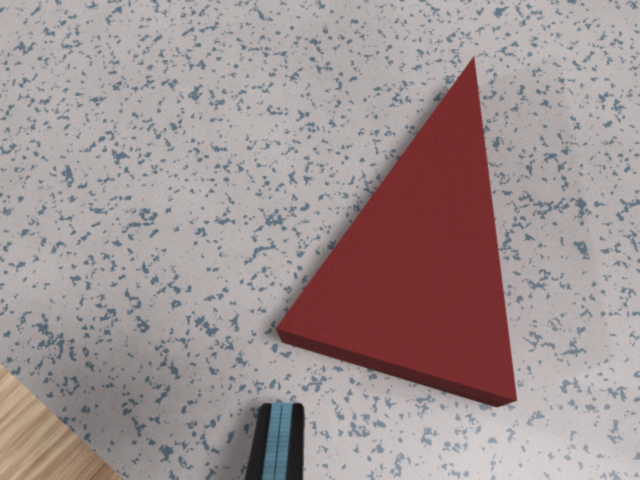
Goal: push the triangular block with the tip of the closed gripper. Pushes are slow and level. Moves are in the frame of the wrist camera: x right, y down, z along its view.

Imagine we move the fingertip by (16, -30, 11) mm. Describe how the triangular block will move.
It slides, and turns clockwise by about 10° (seen from above).

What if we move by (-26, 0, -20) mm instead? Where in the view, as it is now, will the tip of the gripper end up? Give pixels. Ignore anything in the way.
(151, 436)

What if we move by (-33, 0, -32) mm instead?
(95, 458)
